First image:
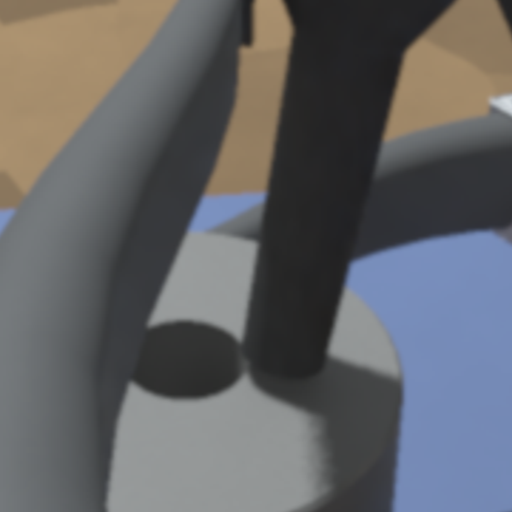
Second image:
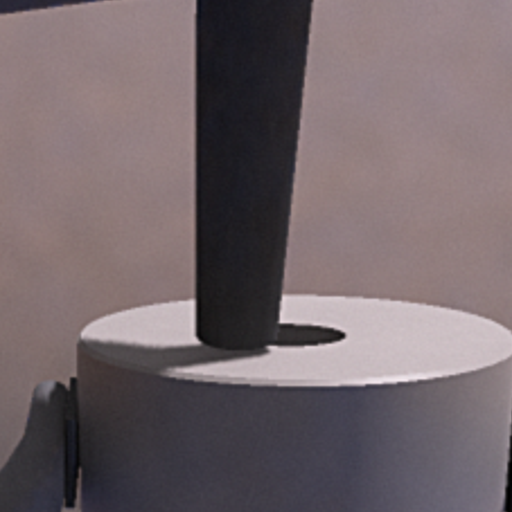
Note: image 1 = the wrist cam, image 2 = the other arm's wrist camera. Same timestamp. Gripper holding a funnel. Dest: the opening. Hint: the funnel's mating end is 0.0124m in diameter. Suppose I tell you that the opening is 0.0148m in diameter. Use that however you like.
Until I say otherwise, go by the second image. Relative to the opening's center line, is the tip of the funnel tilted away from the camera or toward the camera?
away
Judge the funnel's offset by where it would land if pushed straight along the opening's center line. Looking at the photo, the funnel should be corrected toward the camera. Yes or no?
No
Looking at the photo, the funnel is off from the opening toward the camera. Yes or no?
Yes
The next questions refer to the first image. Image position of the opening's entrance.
[184, 358]
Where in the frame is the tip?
[283, 354]
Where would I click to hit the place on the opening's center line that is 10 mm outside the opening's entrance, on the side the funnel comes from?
[185, 288]
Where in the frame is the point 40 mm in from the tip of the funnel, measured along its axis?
[350, 32]
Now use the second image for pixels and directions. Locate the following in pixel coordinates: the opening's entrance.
[287, 334]
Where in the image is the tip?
[236, 334]
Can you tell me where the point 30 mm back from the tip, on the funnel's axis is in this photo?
[249, 77]
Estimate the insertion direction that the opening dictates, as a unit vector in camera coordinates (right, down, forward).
[0.02, 0.95, 0.31]
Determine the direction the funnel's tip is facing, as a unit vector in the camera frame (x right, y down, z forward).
[0.01, 0.87, 0.49]
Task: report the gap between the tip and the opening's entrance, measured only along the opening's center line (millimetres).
1.9 mm
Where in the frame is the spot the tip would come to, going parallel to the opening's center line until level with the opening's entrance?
[235, 349]
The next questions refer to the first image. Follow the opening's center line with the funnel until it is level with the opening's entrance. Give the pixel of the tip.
[282, 367]
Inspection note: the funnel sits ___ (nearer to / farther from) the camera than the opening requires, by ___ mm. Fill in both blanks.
Nearer to, 0.9 mm
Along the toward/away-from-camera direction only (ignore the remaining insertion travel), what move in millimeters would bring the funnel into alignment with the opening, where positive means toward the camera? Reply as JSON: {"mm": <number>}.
{"mm": -0.9}
